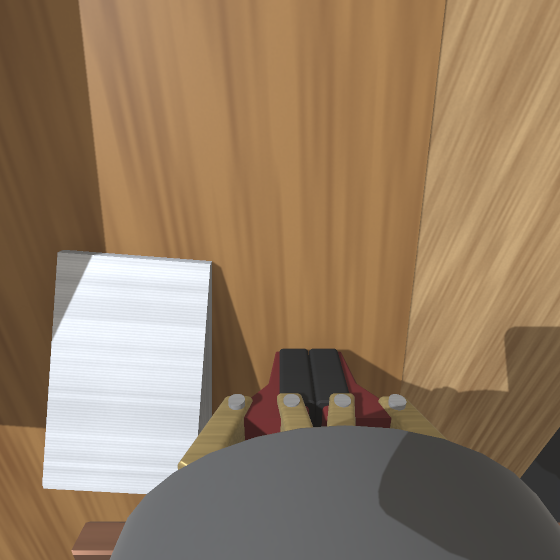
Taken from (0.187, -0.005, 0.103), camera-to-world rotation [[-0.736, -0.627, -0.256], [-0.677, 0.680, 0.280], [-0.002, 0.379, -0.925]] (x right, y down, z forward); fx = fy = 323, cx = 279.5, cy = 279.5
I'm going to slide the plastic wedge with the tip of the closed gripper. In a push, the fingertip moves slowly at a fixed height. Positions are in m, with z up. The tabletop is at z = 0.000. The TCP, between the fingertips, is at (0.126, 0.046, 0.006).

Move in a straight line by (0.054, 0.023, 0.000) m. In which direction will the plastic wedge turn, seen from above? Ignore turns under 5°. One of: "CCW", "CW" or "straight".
CCW

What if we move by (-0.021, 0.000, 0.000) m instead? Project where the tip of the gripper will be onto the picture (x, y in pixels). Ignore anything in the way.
(346, 408)
